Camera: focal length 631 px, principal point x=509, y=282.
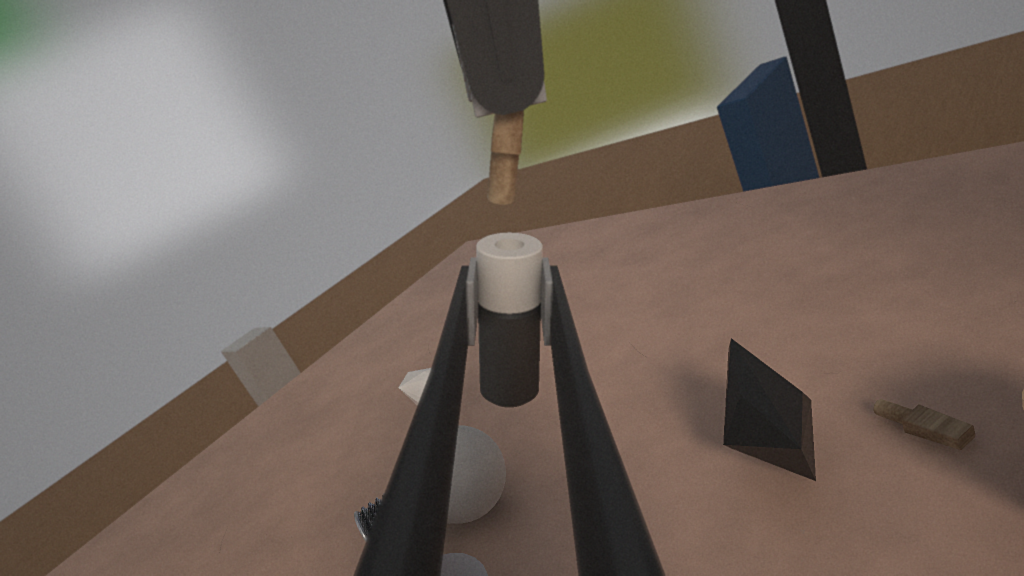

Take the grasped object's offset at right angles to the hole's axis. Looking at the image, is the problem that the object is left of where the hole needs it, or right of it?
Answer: It's left of it.

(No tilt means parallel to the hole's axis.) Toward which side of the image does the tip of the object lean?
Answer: Left

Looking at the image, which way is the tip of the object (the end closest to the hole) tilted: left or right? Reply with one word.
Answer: left

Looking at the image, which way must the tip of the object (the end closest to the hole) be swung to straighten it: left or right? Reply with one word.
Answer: right

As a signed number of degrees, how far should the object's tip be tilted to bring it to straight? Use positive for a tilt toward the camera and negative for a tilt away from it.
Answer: +5°

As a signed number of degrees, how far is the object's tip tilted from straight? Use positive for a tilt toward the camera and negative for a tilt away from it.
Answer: -5°

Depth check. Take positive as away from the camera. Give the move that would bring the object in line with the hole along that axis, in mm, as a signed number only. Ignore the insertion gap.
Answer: -6.8
